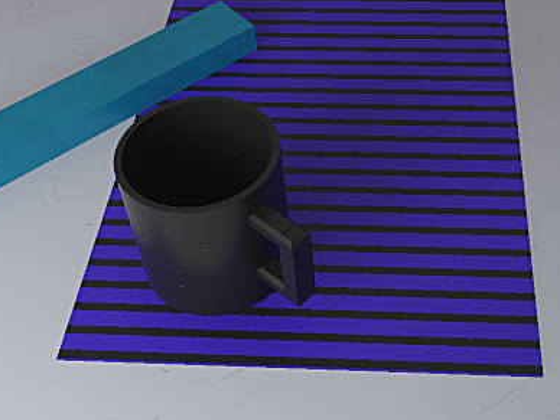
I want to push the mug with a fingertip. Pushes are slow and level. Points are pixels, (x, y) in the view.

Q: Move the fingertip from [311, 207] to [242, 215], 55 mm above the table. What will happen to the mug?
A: It slides, and turns clockwise by about 10° (seen from above).
